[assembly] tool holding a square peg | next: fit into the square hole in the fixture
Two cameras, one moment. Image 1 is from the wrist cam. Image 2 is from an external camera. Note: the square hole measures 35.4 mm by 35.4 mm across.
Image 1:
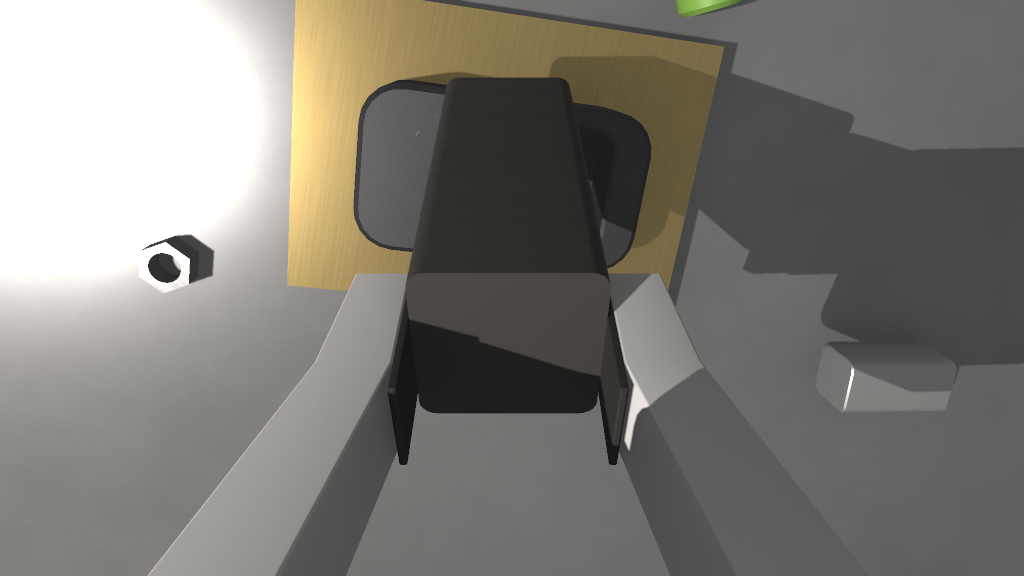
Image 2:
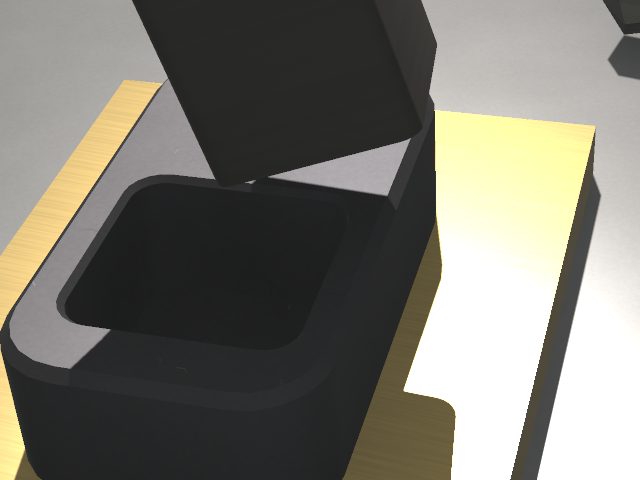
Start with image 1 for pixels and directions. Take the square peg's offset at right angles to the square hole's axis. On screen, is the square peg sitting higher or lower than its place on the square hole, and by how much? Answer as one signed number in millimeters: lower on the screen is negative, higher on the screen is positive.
+17.1 mm
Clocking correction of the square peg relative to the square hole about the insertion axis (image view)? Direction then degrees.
CW 9 deg
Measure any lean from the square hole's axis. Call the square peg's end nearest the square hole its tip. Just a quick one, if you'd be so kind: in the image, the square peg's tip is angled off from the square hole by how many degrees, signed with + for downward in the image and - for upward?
-18°
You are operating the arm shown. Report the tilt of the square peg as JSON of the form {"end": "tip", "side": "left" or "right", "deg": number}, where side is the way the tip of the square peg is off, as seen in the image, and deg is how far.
{"end": "tip", "side": "right", "deg": 4}
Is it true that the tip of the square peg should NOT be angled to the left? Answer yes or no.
no
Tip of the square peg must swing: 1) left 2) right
1
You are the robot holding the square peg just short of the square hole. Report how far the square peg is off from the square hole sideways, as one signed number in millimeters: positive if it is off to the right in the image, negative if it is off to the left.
-13.8 mm
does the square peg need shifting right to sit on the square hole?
yes
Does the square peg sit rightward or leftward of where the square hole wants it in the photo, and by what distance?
Leftward, 13.8 mm
